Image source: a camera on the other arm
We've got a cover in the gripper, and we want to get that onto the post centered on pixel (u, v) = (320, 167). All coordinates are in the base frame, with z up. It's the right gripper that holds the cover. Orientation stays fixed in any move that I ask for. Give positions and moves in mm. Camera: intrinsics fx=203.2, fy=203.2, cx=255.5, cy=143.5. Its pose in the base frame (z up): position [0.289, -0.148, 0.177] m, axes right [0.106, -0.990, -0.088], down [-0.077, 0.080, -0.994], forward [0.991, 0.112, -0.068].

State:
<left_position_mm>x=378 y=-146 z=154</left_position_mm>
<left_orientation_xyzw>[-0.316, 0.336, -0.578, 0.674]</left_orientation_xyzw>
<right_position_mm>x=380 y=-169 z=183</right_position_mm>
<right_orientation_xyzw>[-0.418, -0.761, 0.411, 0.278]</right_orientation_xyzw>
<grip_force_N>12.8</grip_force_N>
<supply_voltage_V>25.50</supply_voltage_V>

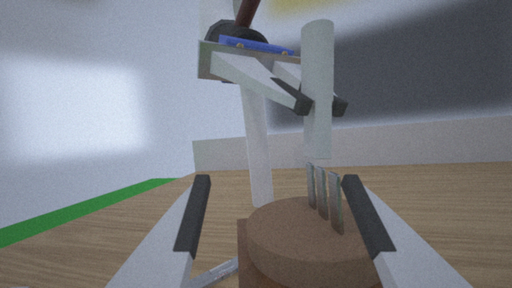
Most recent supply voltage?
25.50 V
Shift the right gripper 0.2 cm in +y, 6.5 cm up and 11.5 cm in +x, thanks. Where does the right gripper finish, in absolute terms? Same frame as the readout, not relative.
x=495 y=-167 z=248
